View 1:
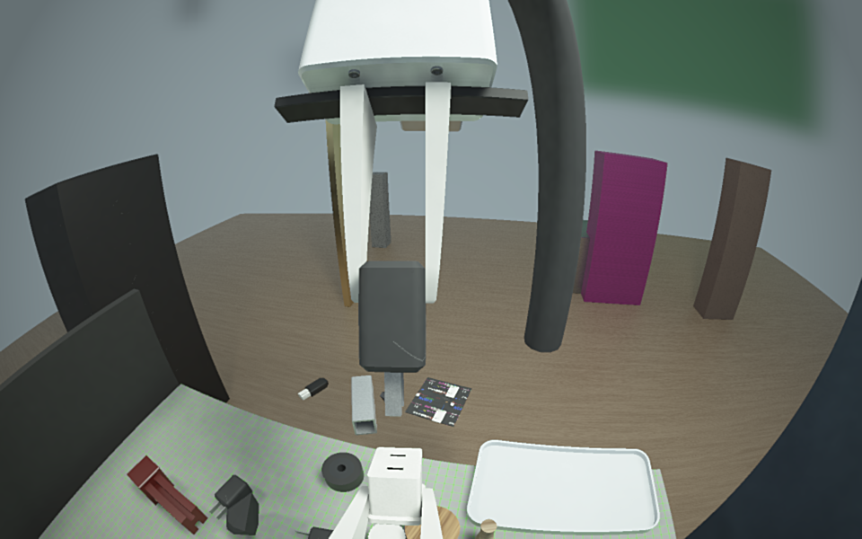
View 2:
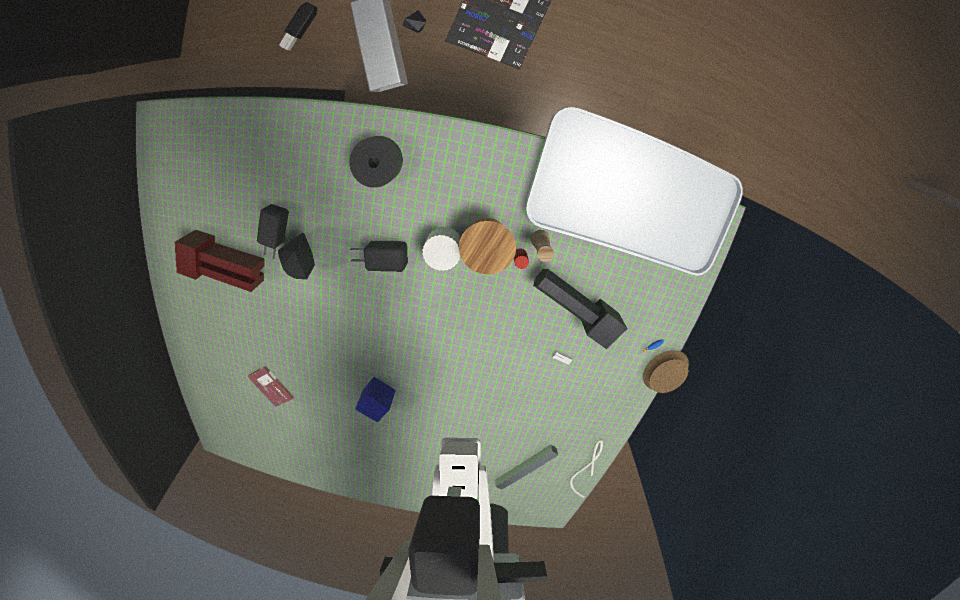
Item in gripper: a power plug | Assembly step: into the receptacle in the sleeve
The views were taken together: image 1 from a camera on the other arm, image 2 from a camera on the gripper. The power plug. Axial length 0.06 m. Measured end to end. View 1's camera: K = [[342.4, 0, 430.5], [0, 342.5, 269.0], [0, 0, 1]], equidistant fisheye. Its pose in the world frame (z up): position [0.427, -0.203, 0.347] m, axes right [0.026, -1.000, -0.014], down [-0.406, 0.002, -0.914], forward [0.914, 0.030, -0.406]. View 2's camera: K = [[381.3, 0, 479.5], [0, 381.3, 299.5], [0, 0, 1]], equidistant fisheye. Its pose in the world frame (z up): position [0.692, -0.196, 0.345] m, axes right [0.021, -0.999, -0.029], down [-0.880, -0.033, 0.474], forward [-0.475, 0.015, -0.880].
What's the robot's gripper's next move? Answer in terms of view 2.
It's lined up and straight, so slide it straight in.

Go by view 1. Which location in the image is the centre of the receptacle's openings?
[396, 461]

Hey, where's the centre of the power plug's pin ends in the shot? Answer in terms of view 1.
[395, 410]

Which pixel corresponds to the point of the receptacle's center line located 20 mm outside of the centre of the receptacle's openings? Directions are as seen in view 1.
[395, 420]

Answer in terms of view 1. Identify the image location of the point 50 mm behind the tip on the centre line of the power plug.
[394, 289]

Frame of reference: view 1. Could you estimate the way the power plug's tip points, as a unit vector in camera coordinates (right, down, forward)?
[0.00, 1.00, -0.08]

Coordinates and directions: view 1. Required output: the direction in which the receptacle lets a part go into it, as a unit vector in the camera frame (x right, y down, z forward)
[0.00, 1.00, -0.08]

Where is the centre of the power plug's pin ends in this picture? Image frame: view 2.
[455, 498]

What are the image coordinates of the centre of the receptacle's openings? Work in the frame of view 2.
[458, 477]

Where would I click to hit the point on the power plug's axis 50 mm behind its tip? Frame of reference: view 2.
[445, 558]

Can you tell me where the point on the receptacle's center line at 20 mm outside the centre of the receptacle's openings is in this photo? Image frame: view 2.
[455, 494]

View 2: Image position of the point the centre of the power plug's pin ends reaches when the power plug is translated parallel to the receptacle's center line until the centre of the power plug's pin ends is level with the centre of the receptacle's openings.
[458, 477]

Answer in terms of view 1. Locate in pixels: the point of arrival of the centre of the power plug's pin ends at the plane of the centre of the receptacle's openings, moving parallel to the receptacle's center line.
[396, 461]

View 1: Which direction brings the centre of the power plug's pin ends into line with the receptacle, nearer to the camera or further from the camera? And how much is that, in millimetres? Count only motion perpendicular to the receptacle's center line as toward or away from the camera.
0.0 mm

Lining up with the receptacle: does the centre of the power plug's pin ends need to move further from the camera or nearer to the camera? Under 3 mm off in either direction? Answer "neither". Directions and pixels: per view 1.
neither
